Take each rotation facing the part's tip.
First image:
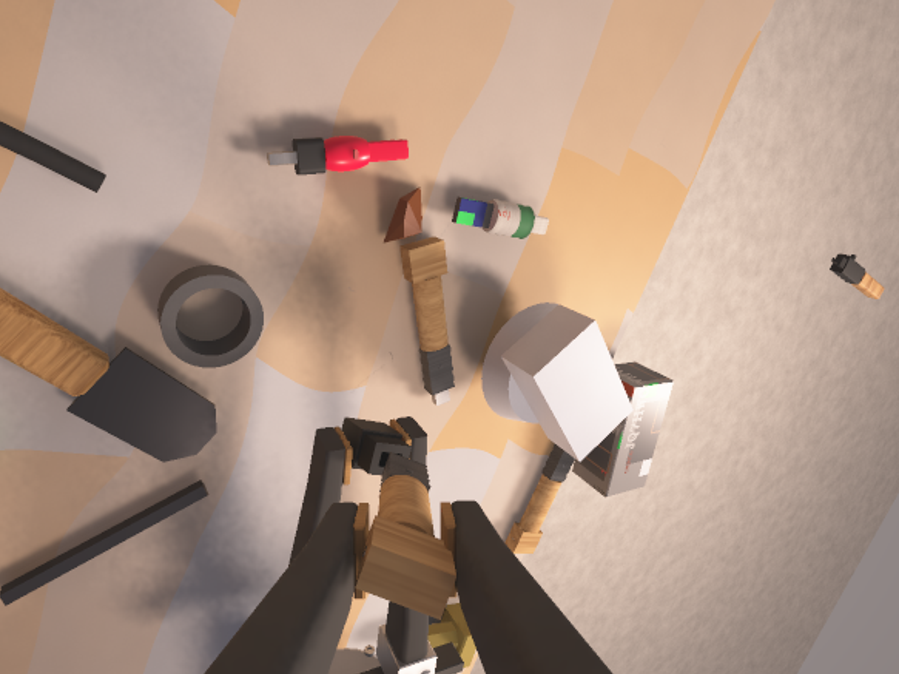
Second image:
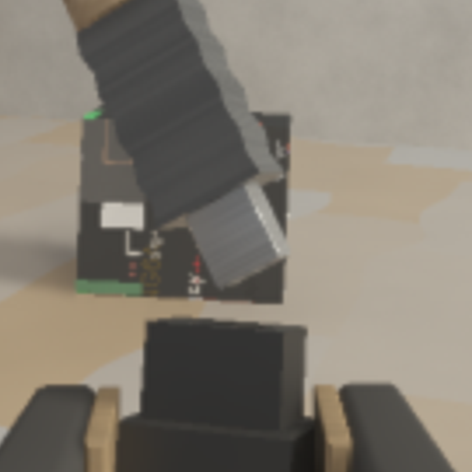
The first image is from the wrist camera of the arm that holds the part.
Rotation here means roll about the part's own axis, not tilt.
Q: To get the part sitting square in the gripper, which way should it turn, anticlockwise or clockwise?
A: Clockwise
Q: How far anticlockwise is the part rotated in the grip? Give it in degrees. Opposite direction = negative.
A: 21
